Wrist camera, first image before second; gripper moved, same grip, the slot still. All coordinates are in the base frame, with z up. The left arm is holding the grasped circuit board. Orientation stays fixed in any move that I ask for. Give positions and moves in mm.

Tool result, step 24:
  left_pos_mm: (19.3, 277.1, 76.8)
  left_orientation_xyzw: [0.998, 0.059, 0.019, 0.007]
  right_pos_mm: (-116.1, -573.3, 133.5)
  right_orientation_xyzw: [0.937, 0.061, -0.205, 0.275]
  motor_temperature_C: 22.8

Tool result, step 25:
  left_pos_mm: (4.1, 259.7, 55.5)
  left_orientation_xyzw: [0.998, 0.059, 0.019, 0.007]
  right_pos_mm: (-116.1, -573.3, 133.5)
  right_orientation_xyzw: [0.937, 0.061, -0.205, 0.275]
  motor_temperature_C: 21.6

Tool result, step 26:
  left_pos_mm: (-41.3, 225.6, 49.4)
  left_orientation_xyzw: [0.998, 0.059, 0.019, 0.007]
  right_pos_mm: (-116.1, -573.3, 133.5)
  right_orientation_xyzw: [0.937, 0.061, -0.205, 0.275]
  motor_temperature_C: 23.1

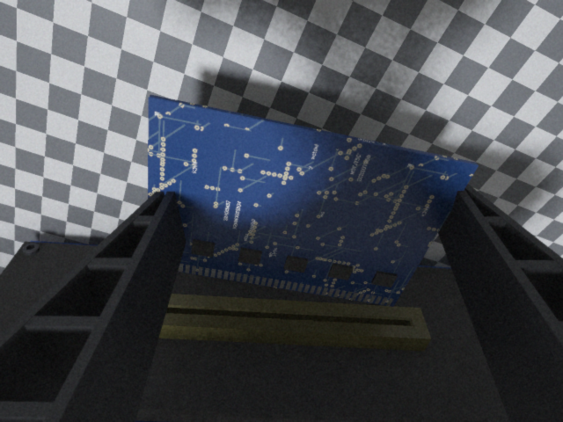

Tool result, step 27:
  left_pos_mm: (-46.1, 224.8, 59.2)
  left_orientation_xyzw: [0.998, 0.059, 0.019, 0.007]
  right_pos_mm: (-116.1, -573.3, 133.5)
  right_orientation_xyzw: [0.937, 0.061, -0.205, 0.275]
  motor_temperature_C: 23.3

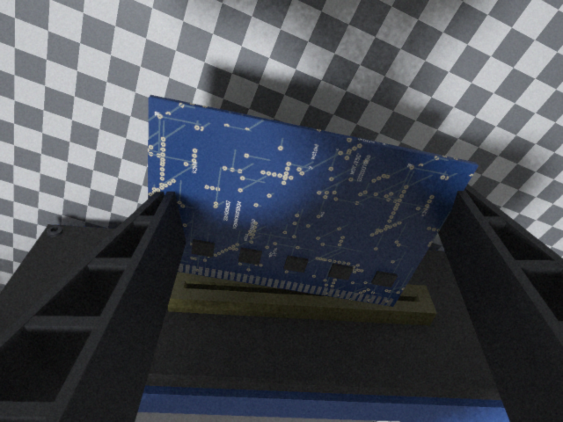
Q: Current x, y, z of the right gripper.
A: (-116.1, -573.3, 133.5)
